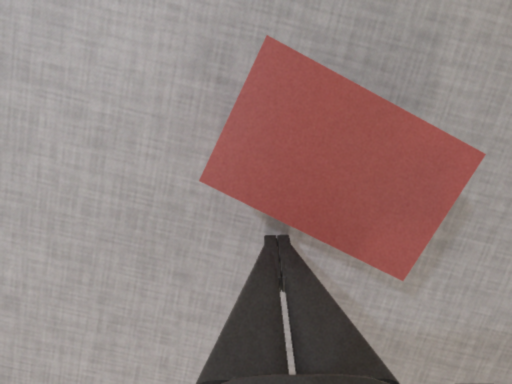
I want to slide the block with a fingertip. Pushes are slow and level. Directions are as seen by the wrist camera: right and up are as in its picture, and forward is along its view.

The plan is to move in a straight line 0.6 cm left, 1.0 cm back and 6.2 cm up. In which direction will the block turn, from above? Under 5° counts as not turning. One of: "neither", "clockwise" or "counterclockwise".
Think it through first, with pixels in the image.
The push goes from (276, 241) to (268, 140).
In the image, it goes mostly up.
The center of mass is at (324, 164). Projected to the push's height, it's at (316, 162).
The push's line passes left of the center of mass.
Pushing up, left of the center of mass, turns it clockwise.
Answer: clockwise

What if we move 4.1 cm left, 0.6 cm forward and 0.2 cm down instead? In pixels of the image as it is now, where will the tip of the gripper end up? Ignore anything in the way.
(212, 242)

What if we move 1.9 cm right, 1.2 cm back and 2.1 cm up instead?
(310, 209)

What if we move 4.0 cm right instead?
(340, 241)

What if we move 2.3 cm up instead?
(276, 204)

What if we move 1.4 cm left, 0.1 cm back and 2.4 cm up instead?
(254, 203)
